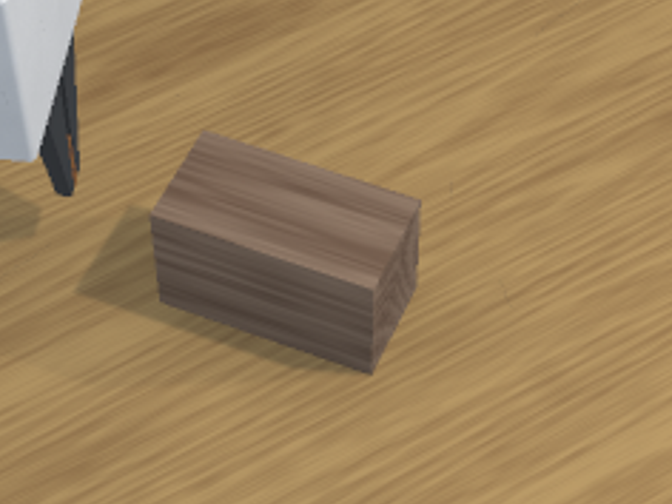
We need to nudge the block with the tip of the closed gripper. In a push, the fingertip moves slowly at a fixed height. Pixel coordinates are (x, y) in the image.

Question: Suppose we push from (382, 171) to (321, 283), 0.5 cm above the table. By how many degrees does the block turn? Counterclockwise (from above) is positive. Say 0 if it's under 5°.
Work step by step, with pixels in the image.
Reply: In the image, it goes mostly down.
The center of mass is at (287, 252). Projected to the push's height, it's at (288, 285).
The push's line passes right of the center of mass.
Pushing down, right of the center of mass, turns it clockwise.
Answer: -33
